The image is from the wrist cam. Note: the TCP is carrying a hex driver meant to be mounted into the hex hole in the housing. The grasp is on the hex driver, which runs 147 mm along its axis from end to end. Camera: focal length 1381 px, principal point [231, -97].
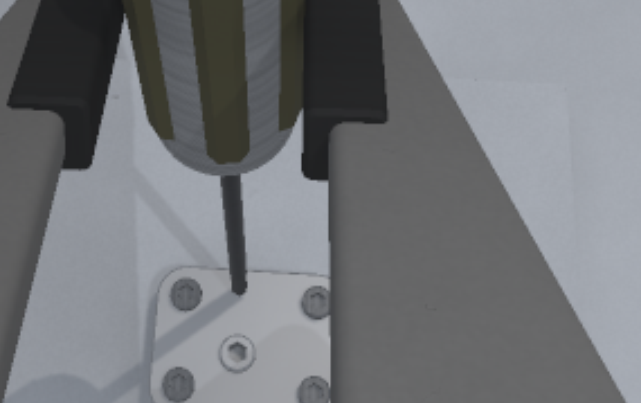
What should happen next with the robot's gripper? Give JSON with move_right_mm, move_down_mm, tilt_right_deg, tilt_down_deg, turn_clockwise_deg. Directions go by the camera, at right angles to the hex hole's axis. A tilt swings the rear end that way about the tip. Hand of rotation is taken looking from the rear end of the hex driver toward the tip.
{"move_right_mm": -0.5, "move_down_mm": 11.1, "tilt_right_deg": 1, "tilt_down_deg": 1, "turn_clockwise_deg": 1}
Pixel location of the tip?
[239, 288]
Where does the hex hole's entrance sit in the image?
[237, 352]
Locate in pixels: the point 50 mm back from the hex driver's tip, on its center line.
[232, 196]
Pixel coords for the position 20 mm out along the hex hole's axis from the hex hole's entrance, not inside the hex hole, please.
[235, 325]
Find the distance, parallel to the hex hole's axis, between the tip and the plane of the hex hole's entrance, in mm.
Can't tell exactly when looking along the axis: probably 0 to 5 mm. A side view would help.
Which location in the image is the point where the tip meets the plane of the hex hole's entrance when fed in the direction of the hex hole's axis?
[239, 289]
